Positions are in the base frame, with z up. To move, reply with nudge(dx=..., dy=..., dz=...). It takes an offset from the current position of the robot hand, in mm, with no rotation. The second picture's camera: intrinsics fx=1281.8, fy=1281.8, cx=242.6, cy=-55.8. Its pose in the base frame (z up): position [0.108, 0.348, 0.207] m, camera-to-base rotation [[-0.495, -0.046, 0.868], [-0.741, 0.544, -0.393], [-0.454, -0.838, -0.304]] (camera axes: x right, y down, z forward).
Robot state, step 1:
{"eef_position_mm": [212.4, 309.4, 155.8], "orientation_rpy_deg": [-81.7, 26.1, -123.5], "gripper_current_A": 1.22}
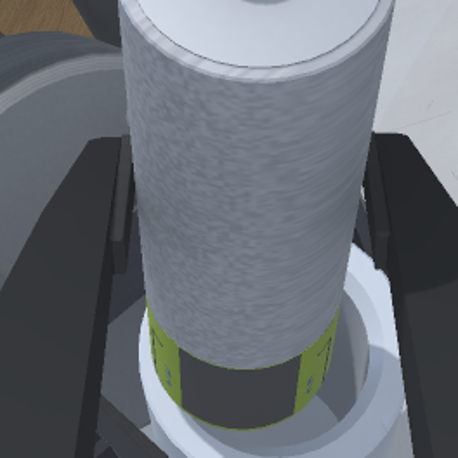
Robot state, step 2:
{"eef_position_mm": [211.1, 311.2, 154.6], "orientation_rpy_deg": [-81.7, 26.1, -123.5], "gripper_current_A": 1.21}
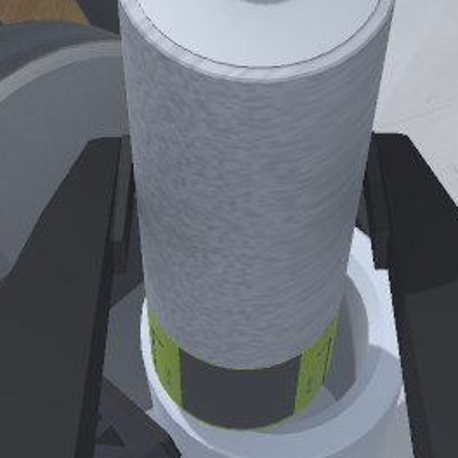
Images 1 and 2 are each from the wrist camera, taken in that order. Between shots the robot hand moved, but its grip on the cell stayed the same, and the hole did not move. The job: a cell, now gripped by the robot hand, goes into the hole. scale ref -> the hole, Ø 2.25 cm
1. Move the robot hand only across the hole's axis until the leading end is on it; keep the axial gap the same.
nudge(dx=-0.2, dy=-5.2, dz=-0.2)
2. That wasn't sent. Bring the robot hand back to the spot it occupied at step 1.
nudge(dx=1.3, dy=-1.8, dz=1.2)
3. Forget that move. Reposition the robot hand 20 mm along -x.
nudge(dx=-20.0, dy=0.0, dz=0.0)
